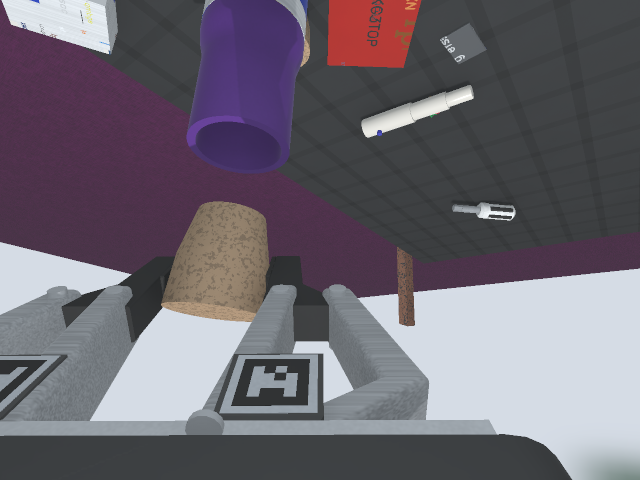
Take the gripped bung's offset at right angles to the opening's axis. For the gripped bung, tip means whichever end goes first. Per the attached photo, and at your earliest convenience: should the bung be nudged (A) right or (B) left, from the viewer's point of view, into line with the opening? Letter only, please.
B

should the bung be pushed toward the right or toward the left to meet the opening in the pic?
toward the left

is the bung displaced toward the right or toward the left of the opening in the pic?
toward the right

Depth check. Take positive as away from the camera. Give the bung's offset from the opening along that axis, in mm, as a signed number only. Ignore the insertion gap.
+3

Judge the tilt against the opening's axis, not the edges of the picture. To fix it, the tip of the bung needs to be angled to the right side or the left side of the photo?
It needs to be angled to the left side.

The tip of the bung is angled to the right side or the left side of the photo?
It is angled to the right side.

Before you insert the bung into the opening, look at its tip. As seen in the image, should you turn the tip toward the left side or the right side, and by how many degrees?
The left side, 3 degrees
